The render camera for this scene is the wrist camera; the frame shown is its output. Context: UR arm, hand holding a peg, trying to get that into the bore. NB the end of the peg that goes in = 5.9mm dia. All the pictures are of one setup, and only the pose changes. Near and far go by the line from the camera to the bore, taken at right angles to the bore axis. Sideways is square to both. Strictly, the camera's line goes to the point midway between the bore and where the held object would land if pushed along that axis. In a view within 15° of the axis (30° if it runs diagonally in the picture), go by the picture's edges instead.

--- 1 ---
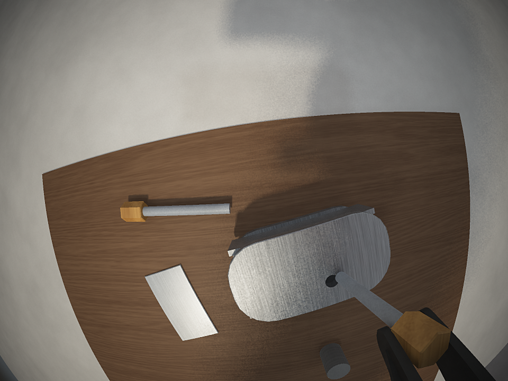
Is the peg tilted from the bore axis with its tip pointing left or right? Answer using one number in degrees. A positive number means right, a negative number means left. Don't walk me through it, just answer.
-5

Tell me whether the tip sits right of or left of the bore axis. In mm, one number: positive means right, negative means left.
+4.6
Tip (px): [340, 277]
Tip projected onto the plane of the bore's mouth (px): [340, 276]

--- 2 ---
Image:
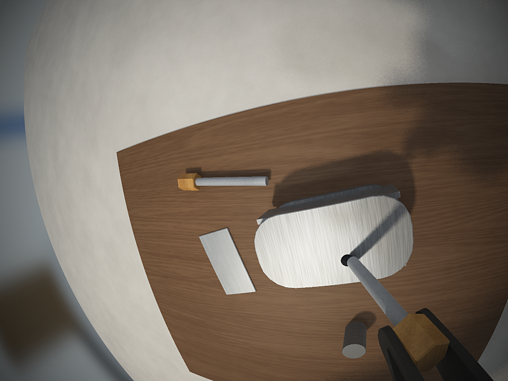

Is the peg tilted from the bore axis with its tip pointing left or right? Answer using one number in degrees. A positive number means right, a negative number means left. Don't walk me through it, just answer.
-21

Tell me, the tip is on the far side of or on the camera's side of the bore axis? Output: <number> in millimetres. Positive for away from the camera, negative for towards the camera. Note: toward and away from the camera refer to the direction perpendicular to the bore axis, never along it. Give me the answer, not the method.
-0.6

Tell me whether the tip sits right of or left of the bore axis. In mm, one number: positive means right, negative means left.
+2.5
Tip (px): [352, 261]
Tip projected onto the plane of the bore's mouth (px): [352, 259]

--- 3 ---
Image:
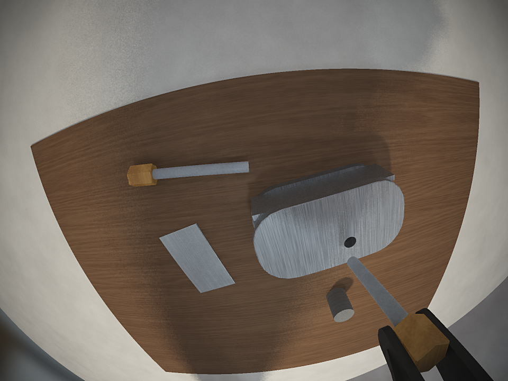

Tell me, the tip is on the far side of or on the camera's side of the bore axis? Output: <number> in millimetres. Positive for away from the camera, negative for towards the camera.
+0.8

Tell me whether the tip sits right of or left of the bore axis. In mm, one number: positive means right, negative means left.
-4.4
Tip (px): [352, 261]
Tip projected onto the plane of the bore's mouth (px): [344, 247]

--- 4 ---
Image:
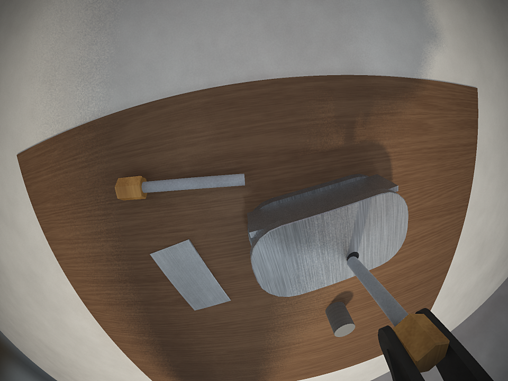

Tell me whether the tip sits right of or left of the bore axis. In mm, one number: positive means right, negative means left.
-1.5
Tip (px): [352, 261]
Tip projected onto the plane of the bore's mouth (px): [350, 258]

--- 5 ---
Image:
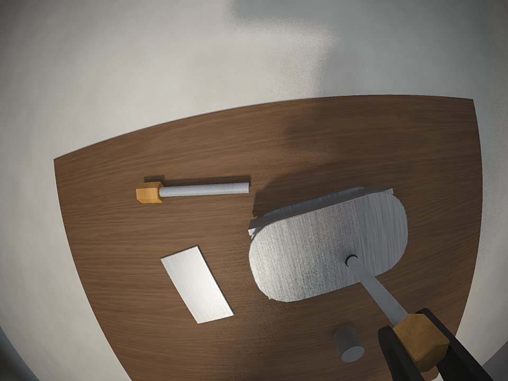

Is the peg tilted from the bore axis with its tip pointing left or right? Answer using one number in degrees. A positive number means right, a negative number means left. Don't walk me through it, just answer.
0

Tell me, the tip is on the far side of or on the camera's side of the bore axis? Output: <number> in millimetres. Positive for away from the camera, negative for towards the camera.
0.0

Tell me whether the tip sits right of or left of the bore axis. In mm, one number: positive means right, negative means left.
0.0
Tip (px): [352, 261]
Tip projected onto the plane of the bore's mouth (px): [351, 260]

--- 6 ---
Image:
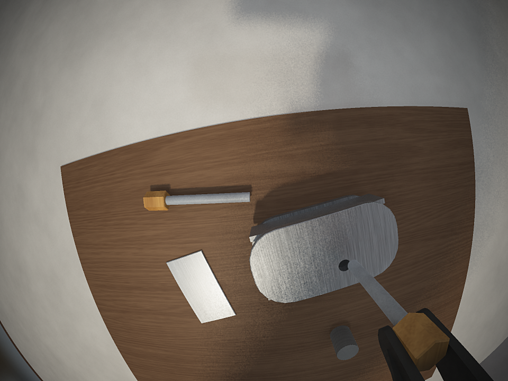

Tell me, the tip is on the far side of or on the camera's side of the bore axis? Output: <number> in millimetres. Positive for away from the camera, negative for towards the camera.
-3.1

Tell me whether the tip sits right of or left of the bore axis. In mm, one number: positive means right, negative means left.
+3.5
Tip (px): [353, 264]
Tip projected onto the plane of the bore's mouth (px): [346, 257]

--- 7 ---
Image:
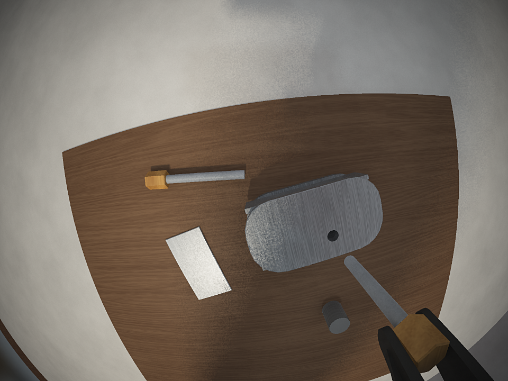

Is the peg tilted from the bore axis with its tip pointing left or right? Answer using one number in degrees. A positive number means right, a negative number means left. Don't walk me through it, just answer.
0

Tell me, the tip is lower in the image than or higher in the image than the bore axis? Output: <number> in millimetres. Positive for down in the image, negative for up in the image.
+4.3

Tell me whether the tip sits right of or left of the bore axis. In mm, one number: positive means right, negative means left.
+0.8
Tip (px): [349, 260]
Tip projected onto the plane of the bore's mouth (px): [333, 242]

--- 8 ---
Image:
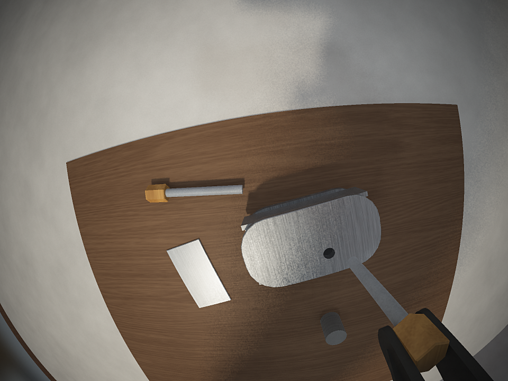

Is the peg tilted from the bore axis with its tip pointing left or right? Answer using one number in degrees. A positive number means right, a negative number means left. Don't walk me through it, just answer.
0

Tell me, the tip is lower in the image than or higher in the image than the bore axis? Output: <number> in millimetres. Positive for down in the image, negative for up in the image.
-4.9

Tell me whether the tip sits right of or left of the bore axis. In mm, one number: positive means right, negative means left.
+6.0
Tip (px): [352, 261]
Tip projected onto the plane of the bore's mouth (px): [339, 245]
